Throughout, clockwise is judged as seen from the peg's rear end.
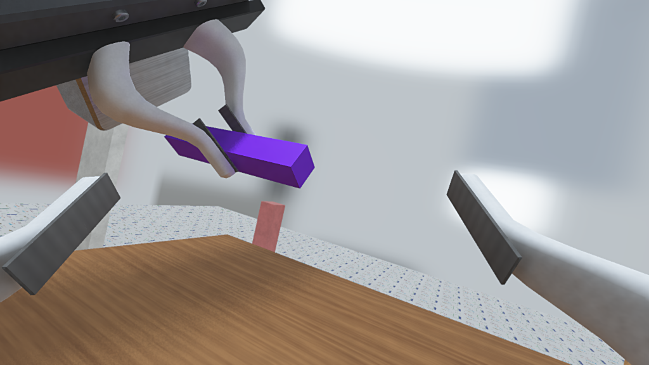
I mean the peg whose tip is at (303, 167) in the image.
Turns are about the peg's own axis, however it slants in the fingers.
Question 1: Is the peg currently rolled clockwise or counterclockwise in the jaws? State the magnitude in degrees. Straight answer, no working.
12° clockwise

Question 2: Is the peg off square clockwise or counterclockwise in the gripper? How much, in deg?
12° clockwise
